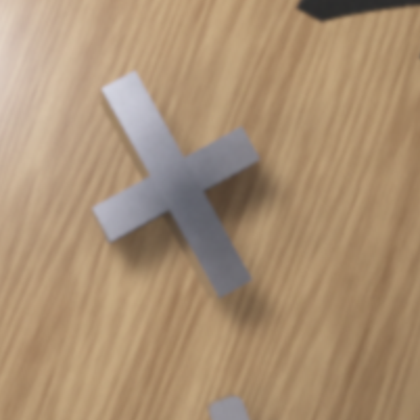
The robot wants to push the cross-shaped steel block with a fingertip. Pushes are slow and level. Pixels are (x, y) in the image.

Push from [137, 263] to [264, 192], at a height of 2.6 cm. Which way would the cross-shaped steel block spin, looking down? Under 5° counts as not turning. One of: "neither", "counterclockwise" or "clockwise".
counterclockwise
